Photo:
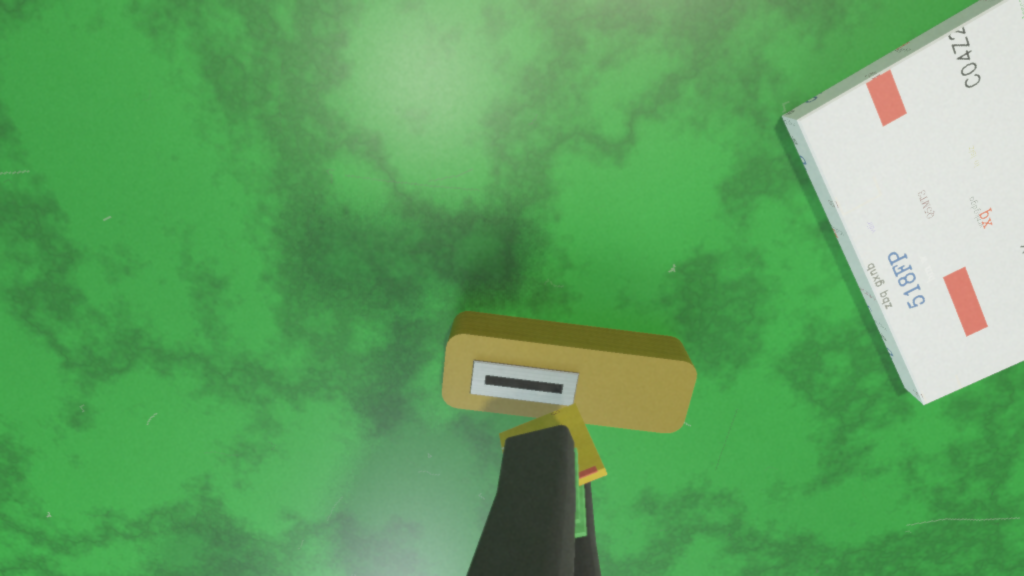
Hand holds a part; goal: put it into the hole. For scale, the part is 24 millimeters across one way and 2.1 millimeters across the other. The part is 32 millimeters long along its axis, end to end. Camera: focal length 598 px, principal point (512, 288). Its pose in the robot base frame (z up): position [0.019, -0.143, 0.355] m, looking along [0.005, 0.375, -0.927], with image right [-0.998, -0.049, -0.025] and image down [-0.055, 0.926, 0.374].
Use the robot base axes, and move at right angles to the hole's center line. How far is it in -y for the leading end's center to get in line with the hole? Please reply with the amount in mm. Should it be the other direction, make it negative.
-1
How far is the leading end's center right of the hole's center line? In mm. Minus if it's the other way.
4
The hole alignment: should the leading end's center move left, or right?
left
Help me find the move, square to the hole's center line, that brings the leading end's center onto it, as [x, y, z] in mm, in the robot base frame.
[4.3, 0.6, 0.0]
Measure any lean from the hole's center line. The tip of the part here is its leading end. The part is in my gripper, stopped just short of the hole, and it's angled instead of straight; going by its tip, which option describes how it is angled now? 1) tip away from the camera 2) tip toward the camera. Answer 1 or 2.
1
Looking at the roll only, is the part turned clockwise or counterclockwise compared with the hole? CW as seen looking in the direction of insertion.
counterclockwise
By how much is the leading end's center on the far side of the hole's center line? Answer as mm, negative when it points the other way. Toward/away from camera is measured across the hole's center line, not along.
0
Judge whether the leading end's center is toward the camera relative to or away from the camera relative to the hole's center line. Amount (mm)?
0 mm
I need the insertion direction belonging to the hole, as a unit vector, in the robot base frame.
[0.00, 0.00, -1.00]
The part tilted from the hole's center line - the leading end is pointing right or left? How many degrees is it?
left, 9 degrees
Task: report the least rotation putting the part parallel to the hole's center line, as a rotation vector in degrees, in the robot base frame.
[-4, 8, 0]
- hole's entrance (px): (523, 384)
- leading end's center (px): (538, 420)
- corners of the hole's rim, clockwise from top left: (485, 374), (563, 384), (561, 394), (484, 384)
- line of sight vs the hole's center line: 31 degrees
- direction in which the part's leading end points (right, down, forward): [-0.13, -0.32, 0.94]
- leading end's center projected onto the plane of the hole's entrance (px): (537, 383)
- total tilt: 9 degrees
